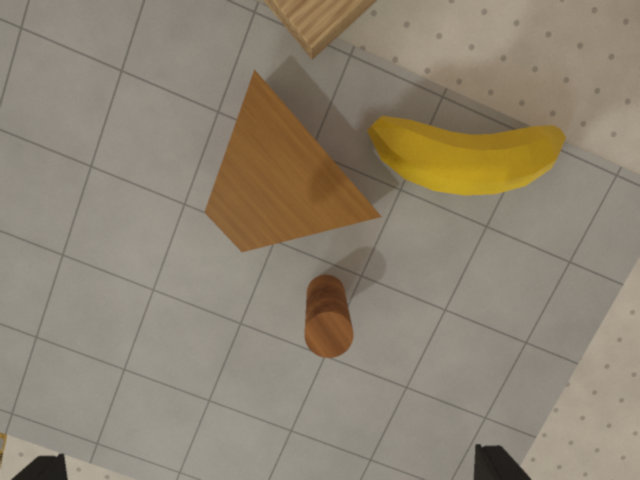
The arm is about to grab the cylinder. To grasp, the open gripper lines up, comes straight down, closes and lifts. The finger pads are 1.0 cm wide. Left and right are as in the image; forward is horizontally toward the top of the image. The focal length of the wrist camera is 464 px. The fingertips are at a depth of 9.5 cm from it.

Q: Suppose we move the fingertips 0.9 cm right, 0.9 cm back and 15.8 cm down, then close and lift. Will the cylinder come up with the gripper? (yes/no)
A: no
